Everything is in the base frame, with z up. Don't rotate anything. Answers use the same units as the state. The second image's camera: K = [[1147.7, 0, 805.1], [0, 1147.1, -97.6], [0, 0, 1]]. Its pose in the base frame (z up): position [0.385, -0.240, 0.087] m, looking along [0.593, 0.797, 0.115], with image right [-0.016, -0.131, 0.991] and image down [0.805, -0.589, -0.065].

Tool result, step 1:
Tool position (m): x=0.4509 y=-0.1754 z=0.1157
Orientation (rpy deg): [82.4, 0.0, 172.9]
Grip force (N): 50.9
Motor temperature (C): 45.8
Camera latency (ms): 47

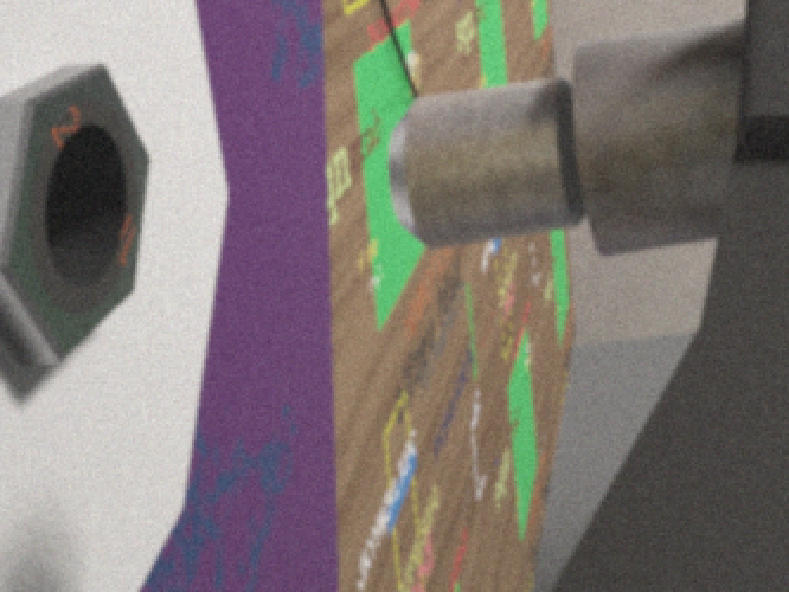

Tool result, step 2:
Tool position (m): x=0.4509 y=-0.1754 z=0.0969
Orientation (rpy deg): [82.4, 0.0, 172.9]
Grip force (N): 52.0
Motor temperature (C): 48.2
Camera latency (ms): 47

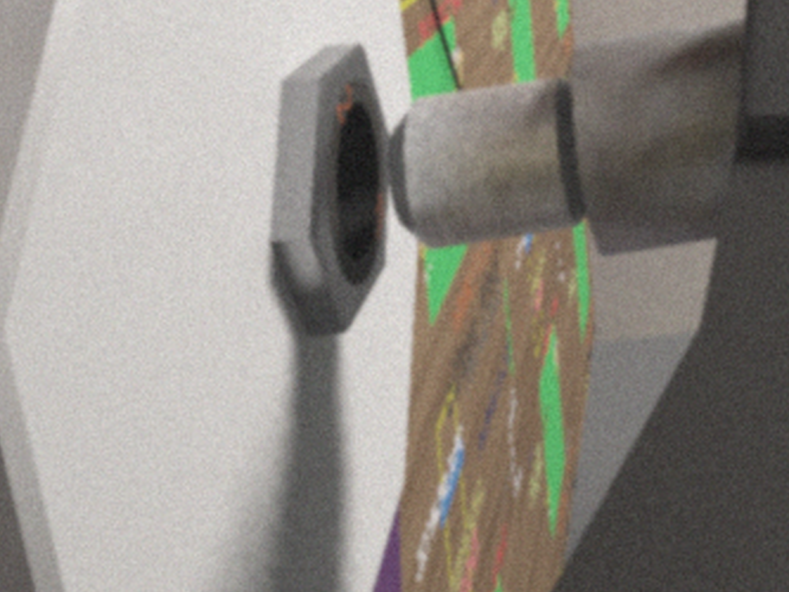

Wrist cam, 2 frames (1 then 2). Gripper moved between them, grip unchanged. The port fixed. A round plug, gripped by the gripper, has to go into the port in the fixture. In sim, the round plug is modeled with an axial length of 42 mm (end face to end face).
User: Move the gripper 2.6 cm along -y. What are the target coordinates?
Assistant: x=0.4509 y=-0.2014 z=0.0969
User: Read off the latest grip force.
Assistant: 52.0 N
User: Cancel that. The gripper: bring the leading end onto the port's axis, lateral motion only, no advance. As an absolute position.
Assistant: x=0.4509 y=-0.1755 z=0.0969
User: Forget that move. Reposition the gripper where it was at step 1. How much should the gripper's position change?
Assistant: x=0.0000 y=0.0000 z=0.0188
